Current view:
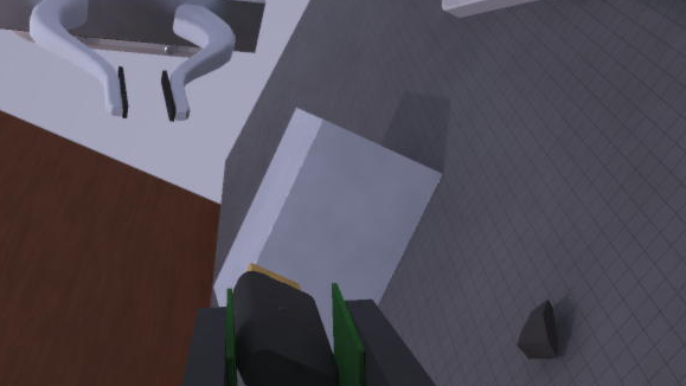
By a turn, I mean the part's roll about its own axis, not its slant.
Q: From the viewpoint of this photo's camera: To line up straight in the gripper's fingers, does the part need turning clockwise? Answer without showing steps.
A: no

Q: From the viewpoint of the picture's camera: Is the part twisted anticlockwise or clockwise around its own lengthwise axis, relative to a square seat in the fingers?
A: clockwise

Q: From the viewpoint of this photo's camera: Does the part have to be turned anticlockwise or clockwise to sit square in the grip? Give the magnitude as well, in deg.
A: anticlockwise, 28°
